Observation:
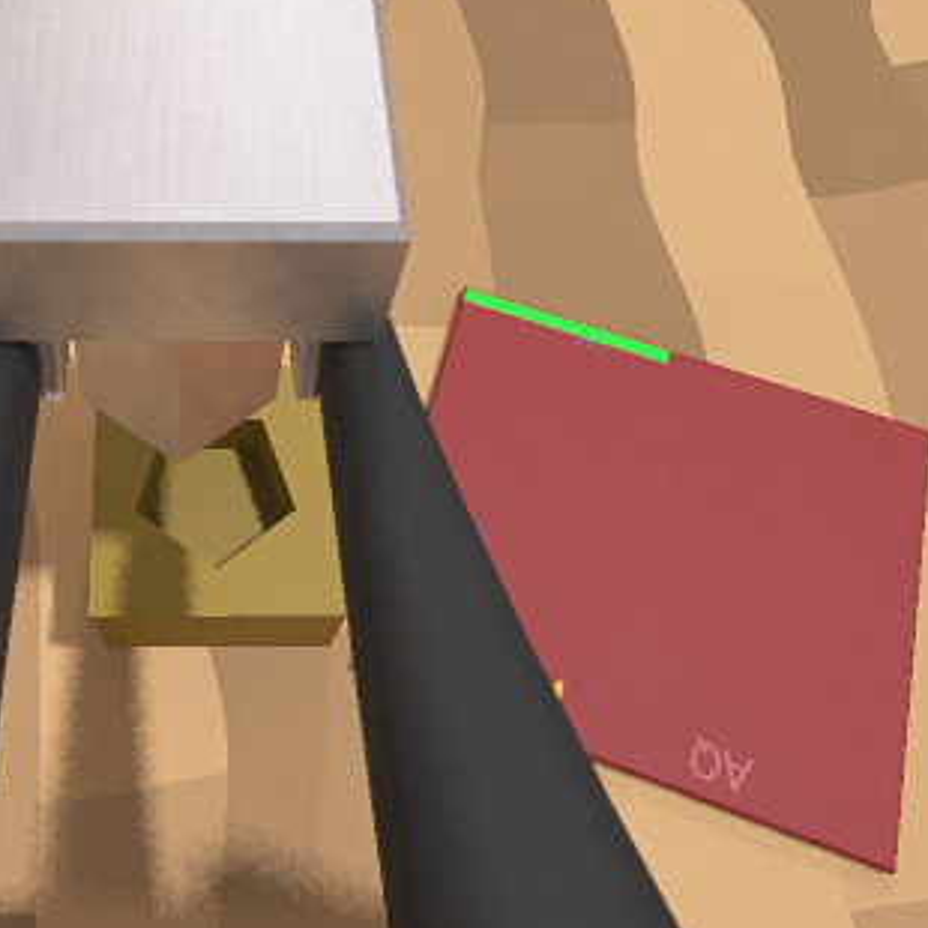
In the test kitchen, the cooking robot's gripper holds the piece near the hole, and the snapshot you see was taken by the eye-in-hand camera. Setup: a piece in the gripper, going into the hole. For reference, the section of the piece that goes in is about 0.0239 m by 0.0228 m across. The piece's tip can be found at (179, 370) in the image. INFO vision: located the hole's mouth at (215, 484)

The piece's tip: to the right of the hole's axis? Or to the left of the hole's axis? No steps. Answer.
Left

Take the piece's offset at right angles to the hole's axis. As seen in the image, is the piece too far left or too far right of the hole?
Too far left

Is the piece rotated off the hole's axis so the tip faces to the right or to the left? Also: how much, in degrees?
Left, 2 degrees

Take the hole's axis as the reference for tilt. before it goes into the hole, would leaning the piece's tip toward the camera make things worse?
yes

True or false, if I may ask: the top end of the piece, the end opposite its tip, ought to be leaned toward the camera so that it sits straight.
True

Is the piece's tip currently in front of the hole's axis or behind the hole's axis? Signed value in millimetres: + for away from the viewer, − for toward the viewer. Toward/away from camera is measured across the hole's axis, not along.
4.5
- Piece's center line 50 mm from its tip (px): (179, 116)
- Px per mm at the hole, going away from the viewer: 6.4
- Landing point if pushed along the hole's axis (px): (188, 457)
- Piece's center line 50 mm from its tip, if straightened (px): (159, 161)
